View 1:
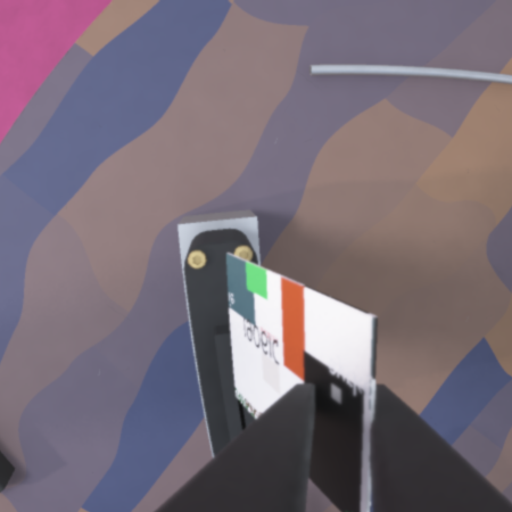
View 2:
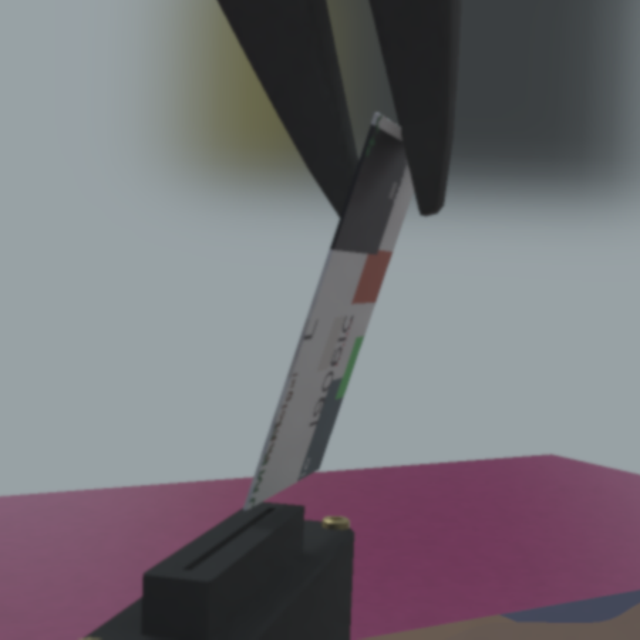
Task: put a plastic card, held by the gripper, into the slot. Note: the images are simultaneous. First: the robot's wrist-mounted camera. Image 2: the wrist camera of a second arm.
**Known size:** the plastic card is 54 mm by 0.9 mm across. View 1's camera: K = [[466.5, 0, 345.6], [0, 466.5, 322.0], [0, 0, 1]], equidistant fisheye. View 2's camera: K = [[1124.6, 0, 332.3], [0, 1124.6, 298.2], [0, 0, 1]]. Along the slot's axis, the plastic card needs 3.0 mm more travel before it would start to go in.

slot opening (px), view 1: (241, 411)
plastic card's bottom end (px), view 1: (231, 327)
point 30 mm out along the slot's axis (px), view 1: (248, 454)
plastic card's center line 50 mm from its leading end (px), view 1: (293, 379)
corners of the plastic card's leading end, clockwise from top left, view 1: (226, 256), (228, 256), (237, 392), (235, 392)
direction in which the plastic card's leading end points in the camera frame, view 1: [-0.54, -0.27, 0.80]
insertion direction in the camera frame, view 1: [-0.27, -0.30, 0.91]
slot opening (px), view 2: (234, 535)
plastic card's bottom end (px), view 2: (284, 487)
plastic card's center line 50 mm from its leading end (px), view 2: (353, 282)
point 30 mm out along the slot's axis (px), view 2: (240, 385)
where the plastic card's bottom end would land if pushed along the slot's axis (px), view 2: (284, 500)
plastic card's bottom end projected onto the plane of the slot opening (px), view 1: (231, 325)

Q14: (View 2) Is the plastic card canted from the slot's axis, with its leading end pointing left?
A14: yes

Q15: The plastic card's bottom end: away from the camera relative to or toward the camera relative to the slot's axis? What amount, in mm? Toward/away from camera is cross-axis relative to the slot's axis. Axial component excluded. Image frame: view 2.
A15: away, 34.3 mm

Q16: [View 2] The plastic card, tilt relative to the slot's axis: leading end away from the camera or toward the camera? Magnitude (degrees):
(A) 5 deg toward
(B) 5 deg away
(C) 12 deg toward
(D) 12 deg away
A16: B

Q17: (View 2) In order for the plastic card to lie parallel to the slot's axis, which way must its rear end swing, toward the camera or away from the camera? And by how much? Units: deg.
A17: away, 5 deg

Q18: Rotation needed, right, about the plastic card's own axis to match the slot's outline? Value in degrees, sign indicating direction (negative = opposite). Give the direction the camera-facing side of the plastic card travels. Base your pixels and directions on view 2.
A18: 3

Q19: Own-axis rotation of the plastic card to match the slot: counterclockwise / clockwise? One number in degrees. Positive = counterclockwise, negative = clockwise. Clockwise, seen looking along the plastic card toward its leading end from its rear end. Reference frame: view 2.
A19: 3

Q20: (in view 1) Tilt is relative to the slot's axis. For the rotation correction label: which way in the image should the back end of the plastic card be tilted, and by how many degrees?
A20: Left, 17°

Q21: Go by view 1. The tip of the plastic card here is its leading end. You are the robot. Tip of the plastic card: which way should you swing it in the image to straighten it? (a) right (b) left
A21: a
